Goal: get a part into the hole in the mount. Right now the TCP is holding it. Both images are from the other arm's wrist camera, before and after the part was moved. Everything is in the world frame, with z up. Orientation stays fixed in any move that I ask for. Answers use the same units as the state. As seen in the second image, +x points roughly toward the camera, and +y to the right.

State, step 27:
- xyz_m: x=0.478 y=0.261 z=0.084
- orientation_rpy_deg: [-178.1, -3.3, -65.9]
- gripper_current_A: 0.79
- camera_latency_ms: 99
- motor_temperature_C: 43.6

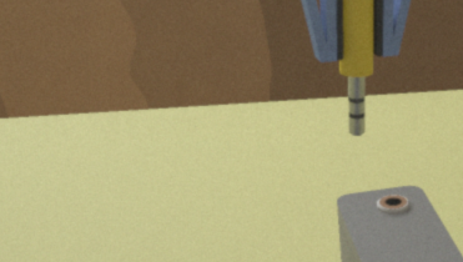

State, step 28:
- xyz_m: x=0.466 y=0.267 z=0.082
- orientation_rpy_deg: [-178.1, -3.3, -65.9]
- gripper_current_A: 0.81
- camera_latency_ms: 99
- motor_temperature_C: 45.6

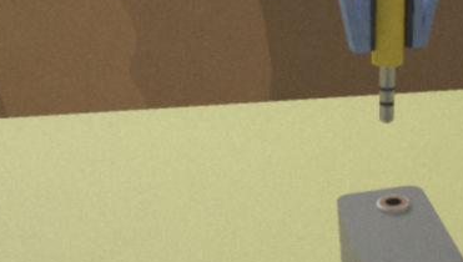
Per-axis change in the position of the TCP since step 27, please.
x=-0.012 y=0.006 z=-0.002
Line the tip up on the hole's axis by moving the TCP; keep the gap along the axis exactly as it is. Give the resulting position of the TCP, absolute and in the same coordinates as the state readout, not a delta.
x=0.469 y=0.268 z=0.082
